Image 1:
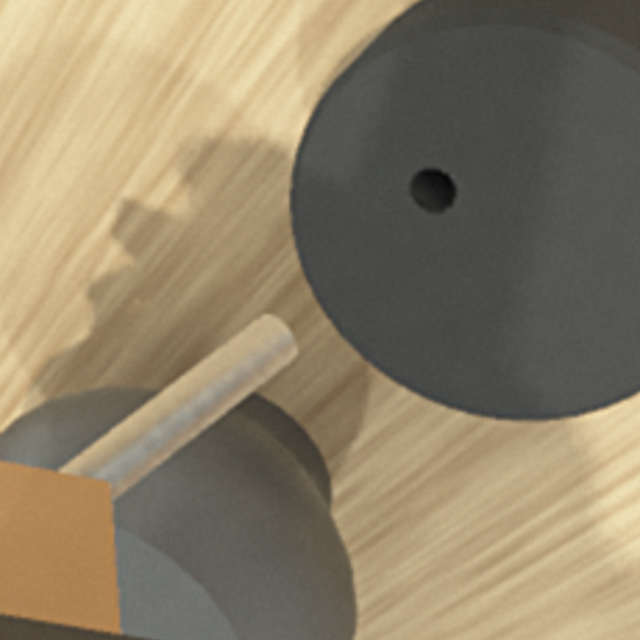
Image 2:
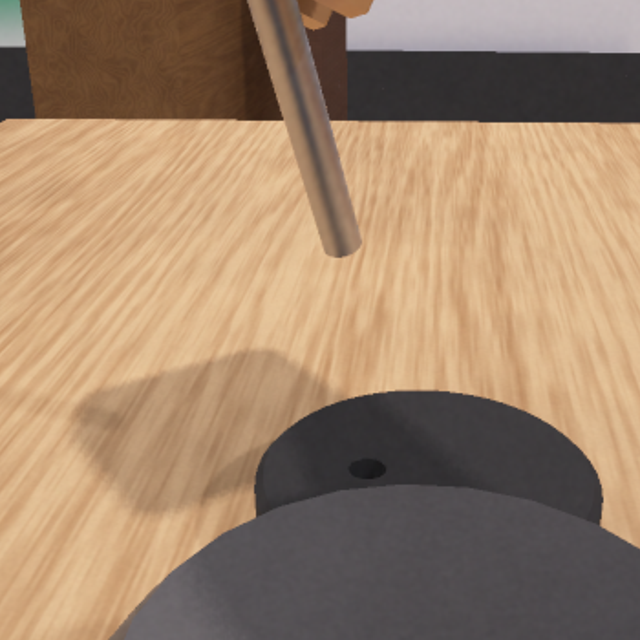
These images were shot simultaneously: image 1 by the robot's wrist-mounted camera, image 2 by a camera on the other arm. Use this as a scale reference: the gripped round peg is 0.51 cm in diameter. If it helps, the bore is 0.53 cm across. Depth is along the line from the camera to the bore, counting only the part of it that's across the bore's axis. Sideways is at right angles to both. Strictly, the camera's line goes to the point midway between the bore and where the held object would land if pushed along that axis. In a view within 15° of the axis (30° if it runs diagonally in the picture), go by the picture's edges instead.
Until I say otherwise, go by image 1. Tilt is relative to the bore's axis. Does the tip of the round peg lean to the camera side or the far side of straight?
It leans to the camera side, by 18.5°.
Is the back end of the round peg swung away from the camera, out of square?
Yes
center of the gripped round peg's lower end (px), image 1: x=277, y=337
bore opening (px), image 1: x=432, y=191
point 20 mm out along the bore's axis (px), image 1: x=363, y=279
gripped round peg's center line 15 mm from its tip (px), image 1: x=163, y=425
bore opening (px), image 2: x=367, y=468
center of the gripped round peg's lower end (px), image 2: x=342, y=244
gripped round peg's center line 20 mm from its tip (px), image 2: x=304, y=110
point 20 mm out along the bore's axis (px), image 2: x=366, y=341
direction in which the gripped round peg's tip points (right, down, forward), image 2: [0.23, 0.73, 0.64]
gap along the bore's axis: 34.1 mm
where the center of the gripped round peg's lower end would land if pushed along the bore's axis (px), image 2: x=345, y=471
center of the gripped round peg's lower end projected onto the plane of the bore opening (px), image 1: x=406, y=179
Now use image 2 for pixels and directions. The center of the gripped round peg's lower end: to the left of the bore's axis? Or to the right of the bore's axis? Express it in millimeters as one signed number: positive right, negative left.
-3.0
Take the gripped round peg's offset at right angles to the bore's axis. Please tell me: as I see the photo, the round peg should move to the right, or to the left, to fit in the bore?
To the right
